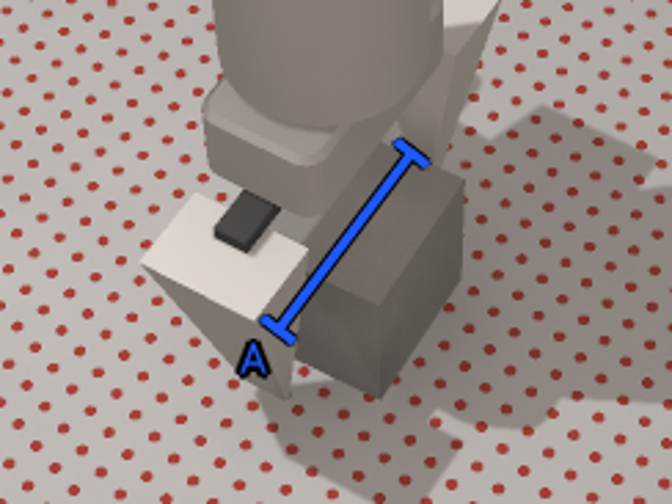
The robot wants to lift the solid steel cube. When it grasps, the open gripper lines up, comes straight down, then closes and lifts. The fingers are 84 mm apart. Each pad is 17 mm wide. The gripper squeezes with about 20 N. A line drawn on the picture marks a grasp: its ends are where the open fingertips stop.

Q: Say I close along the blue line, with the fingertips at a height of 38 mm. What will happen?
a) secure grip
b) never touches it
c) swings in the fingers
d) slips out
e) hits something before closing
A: a
